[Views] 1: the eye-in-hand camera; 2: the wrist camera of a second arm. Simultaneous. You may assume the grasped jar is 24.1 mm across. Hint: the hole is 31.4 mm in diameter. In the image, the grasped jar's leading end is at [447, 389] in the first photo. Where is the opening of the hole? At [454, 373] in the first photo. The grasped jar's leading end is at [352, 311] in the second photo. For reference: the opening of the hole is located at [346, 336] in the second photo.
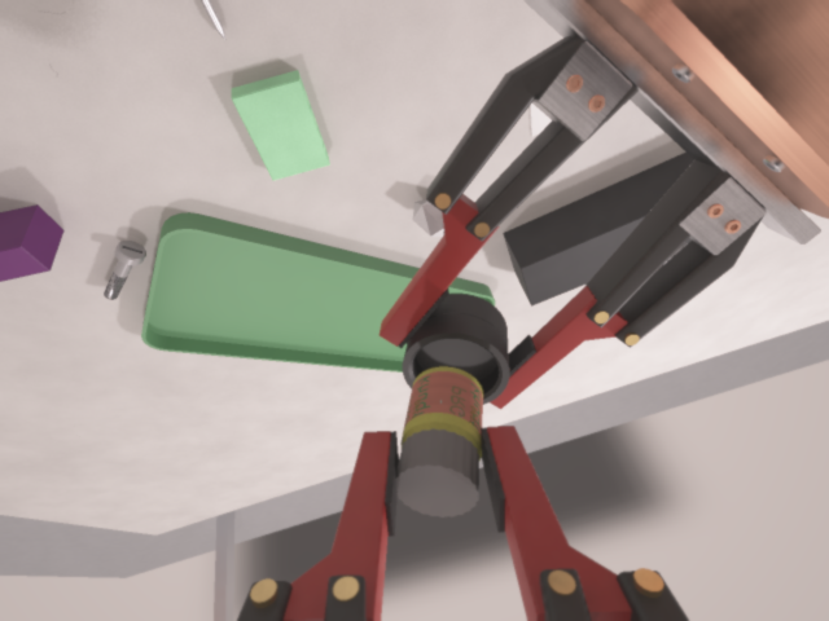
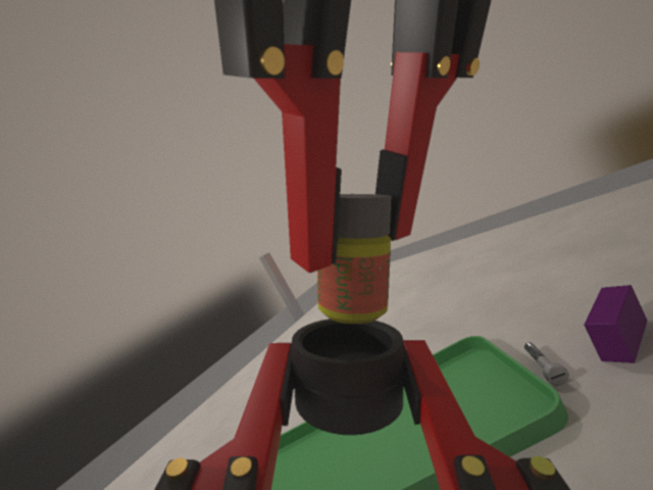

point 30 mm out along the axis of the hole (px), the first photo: [448, 443]
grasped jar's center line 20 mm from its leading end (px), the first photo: [442, 435]
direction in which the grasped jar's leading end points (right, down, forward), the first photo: [0.16, -0.55, 0.82]
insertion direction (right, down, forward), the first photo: [0.15, -0.61, 0.77]
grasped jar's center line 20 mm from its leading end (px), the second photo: [353, 255]
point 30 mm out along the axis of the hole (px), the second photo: [344, 252]
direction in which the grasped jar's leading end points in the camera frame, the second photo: [0.00, 0.98, 0.21]
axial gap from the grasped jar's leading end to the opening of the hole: 9 mm
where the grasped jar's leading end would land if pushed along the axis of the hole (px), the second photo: [352, 336]
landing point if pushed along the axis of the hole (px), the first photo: [449, 371]
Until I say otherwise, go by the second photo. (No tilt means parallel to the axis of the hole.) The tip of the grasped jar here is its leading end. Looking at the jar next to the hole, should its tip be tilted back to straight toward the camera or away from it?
Its tip should be tilted back toward the camera.
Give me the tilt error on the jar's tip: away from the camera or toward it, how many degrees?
Away from the camera, 3.3°
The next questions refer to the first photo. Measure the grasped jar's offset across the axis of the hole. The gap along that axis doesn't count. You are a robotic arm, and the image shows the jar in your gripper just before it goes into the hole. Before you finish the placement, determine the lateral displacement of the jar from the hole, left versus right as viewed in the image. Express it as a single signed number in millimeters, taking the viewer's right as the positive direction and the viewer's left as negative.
-2 mm
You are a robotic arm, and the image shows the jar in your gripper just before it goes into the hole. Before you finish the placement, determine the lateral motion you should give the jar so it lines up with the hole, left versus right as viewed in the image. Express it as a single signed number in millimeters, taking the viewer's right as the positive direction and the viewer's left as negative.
+2 mm
